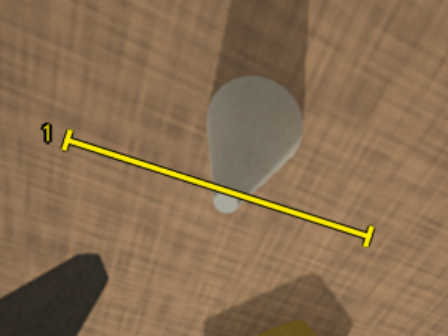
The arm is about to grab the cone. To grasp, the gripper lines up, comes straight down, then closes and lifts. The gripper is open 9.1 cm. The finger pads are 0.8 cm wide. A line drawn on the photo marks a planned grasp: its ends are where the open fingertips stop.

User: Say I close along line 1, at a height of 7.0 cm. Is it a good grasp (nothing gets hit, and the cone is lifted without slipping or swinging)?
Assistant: Yes.
